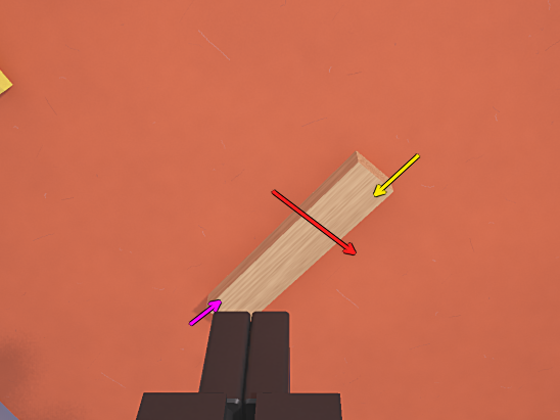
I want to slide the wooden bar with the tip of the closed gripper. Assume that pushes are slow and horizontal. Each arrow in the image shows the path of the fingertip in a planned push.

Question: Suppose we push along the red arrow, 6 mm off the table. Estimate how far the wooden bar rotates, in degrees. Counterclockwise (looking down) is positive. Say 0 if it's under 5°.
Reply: -45
